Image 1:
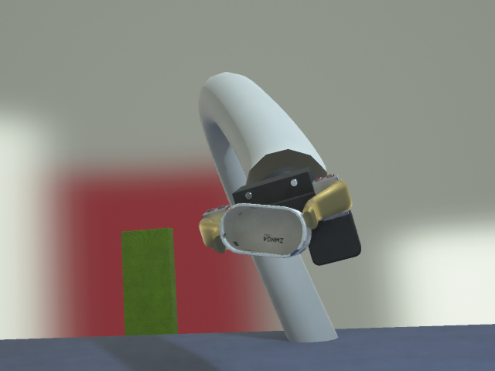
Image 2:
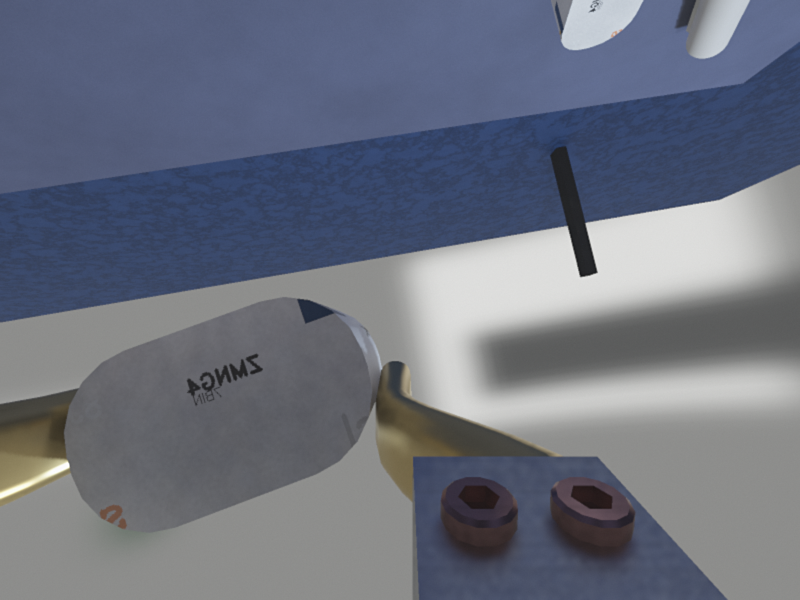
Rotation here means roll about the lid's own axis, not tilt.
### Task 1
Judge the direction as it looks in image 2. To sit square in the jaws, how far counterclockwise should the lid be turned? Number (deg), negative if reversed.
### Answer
-20
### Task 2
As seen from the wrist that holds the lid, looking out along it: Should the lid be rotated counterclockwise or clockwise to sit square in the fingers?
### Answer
Clockwise
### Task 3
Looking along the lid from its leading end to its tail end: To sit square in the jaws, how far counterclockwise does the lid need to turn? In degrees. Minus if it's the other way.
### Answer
+20
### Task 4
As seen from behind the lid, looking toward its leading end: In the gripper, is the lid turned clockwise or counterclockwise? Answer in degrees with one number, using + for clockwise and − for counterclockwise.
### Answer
-20
